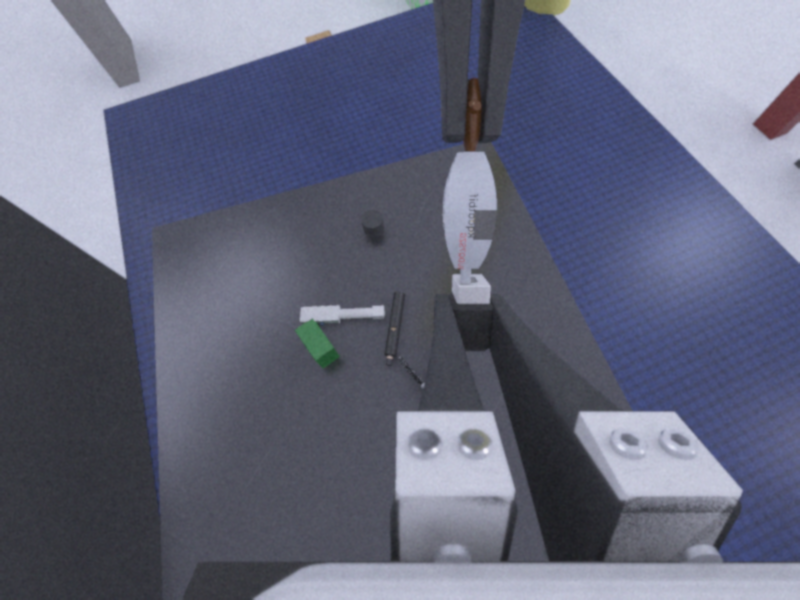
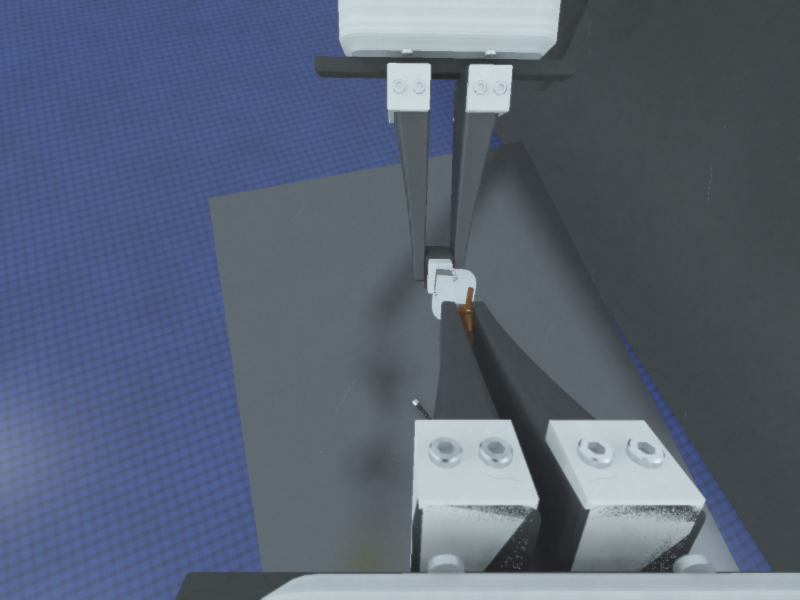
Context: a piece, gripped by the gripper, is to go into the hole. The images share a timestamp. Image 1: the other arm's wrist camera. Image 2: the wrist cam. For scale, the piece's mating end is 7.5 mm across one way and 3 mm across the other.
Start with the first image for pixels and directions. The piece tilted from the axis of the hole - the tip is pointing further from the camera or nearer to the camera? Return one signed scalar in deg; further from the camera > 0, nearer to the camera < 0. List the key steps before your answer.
If it were straight, the piece would be seen about 75° from end-on
It's seen about 75° from end-on
Its rear end leans 75 - 75 = 0°
=> 0
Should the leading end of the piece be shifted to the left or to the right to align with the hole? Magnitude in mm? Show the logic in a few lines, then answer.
Tip at (465, 280), hole at (470, 279)
Gap along the axis ≈ 0.4 mm
Pushed straight in, it lands at (465, 282)
Its miss has a component of 5.6 px to the left
Scale that way ≈ 2.94 px/mm
Offset = 5.6 / 2.94 = 1.9 mm
=> Right, 1.9 mm
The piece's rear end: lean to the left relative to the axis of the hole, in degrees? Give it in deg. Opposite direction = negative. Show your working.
Tip at (465, 280)
50 mm back along its center line: (471, 120)
If it were straight, that would be at (473, 120)
The difference has a component of 1.8 px to the left
At about 3.36 px/mm, that's 1.8 / 3.36 = 0.5 mm
Its rear end leans asin(0.5 / 50) = 1° that way, so its tip points to the right
=> +1
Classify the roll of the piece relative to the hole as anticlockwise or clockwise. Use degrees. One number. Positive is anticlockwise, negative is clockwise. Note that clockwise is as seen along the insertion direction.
-4
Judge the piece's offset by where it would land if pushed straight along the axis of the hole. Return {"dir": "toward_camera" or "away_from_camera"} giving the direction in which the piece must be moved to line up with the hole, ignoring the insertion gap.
{"dir": "away_from_camera"}
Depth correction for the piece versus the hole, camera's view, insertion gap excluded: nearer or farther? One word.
farther
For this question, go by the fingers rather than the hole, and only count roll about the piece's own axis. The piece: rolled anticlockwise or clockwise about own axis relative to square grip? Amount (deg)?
Clockwise, 4°
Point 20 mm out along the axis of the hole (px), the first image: (473, 221)
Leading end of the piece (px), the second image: (445, 272)
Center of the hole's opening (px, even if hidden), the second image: (440, 278)
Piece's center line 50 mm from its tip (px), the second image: (463, 324)
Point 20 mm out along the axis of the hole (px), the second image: (444, 297)
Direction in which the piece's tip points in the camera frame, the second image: [-0.03, -0.43, 0.90]
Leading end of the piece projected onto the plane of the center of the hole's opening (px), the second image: (445, 272)
